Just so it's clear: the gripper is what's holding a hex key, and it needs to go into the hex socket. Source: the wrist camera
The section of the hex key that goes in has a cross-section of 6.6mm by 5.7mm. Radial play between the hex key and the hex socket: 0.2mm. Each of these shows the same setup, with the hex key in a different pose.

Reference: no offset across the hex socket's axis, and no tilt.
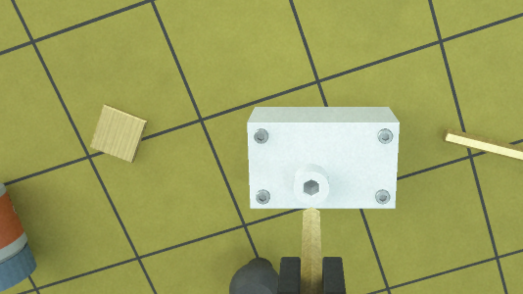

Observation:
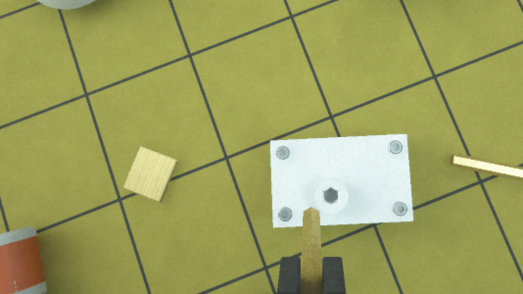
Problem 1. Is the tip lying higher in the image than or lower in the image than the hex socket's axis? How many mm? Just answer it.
Lower, 3.6 mm

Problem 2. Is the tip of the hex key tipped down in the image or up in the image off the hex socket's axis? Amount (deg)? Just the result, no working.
Up, 22 deg

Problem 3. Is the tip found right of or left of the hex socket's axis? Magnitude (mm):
Left, 7.6 mm

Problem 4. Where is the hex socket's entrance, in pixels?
(331, 196)

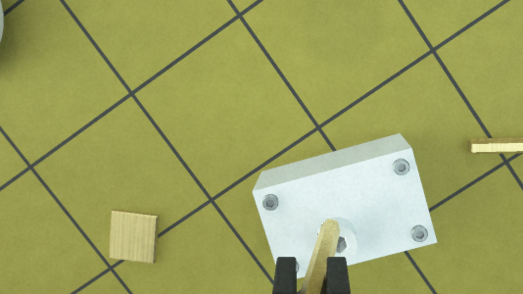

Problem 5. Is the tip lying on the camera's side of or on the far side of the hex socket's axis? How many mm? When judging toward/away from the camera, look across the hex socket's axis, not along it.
Camera's side, 8.0 mm

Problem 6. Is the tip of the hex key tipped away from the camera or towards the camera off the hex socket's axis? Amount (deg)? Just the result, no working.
Away, 2 deg

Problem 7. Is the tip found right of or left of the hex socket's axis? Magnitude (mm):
Left, 2.0 mm

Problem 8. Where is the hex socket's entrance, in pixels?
(337, 245)

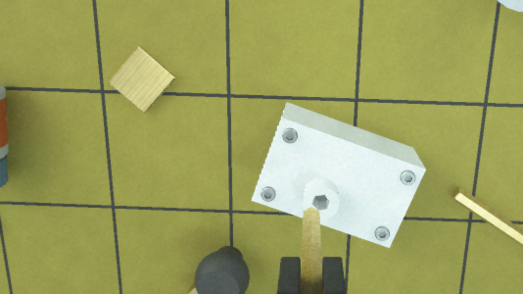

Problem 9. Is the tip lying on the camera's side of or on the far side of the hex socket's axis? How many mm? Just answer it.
Camera's side, 4.1 mm

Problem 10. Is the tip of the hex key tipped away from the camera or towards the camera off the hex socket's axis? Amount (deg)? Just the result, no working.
0 deg

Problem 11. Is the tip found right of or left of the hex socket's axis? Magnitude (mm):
Left, 3.4 mm

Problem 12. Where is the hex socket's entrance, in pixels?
(321, 203)

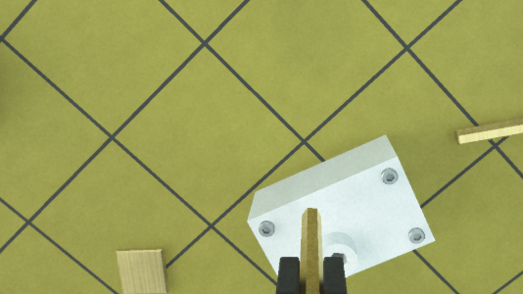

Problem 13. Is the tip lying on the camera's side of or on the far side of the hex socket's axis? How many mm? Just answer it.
Camera's side, 19.9 mm

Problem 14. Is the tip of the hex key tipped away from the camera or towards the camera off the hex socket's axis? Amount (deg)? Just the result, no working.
0 deg

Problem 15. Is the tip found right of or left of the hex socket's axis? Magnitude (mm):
Left, 8.4 mm

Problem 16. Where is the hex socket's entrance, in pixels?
(338, 261)

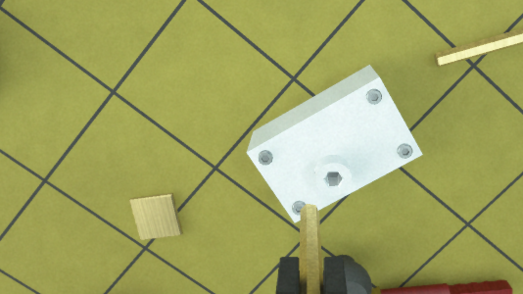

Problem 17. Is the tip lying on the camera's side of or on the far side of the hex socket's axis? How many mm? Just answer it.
Far side, 0.7 mm

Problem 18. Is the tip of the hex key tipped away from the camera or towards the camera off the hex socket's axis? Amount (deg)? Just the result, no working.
0 deg

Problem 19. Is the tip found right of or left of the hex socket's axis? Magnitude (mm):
Left, 9.8 mm

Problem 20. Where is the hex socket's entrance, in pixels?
(333, 179)

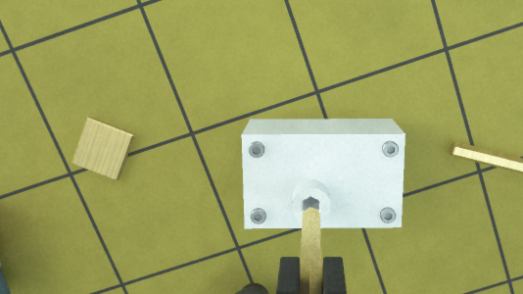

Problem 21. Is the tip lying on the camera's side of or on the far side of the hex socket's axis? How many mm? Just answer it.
Camera's side, 0.1 mm

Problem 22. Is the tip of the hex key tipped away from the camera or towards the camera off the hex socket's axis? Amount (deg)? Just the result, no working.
Towards, 3 deg

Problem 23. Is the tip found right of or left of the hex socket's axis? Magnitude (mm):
0.0 mm

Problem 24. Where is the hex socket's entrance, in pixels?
(311, 206)
